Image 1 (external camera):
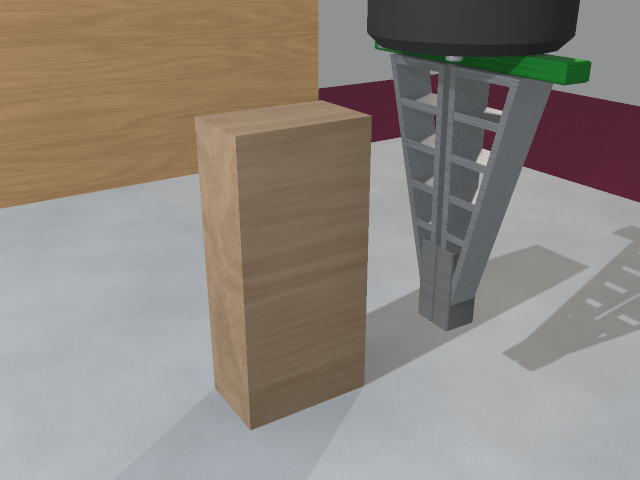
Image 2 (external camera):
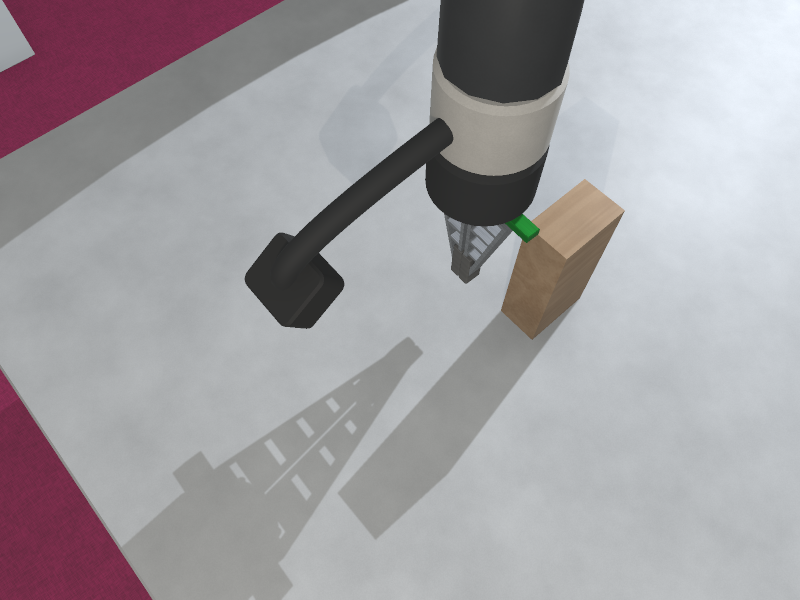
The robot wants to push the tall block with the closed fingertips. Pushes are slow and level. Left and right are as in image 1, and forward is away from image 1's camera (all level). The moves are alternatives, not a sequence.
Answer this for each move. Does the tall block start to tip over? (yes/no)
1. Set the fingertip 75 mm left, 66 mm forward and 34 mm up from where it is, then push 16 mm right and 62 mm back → yes
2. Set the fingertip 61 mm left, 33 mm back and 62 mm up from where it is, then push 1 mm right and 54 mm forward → yes
